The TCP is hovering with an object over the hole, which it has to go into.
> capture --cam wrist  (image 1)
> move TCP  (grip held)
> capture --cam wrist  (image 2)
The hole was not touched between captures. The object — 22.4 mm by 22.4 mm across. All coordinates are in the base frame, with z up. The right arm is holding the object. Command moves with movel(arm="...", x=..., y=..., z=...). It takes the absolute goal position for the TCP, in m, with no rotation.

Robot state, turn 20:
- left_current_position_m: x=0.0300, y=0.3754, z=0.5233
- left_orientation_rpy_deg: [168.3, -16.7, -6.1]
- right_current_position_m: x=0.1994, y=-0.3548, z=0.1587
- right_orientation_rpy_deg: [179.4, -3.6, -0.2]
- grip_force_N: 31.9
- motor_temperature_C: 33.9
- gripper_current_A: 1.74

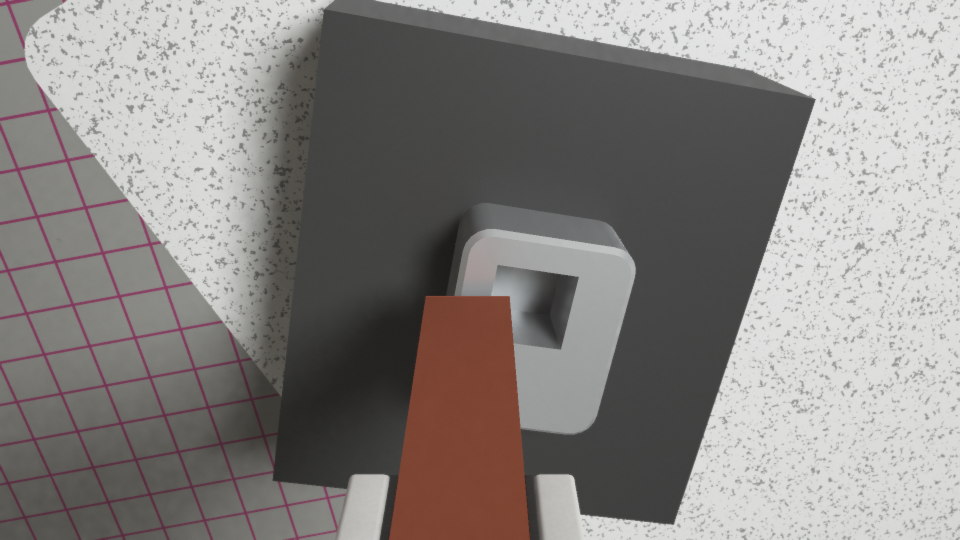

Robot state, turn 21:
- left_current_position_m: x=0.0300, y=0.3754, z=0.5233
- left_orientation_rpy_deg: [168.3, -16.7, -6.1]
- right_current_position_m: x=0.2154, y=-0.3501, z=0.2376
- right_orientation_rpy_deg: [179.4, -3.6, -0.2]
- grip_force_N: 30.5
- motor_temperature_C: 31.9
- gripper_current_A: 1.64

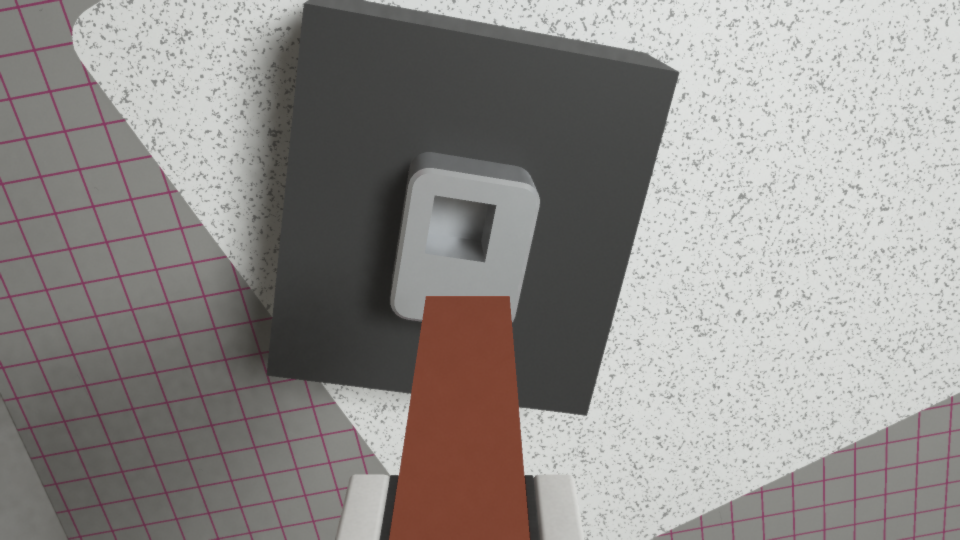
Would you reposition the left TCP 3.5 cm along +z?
movel(arm="left", x=0.0300, y=0.3754, z=0.5583)
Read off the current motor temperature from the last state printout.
31.9 C
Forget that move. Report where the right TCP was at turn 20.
x=0.1994, y=-0.3548, z=0.1587
